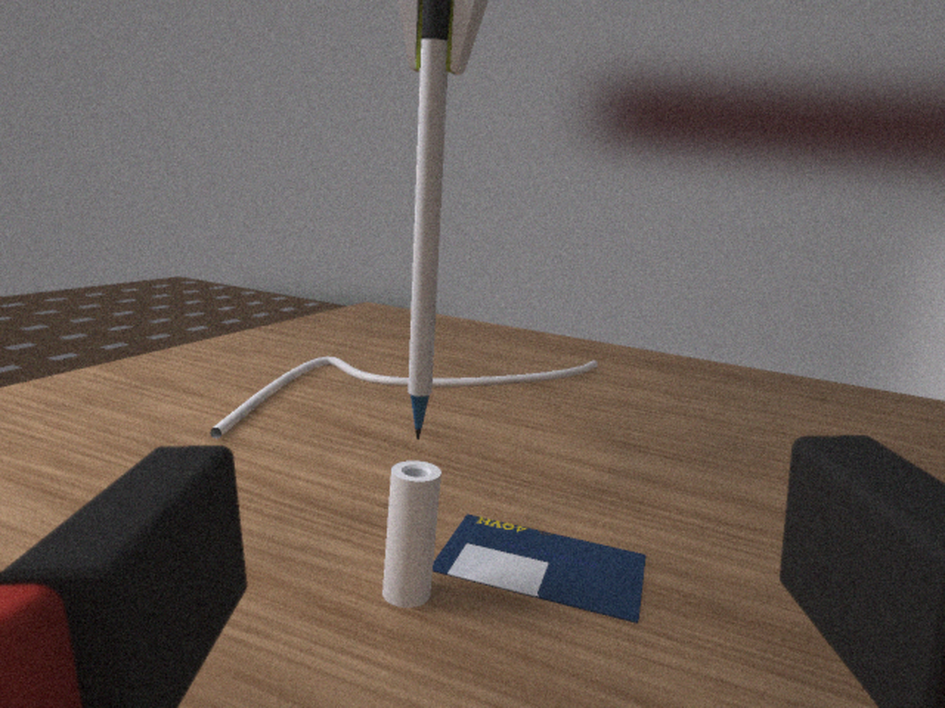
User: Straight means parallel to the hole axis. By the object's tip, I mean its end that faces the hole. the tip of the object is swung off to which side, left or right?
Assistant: right

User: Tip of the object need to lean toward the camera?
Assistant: Yes
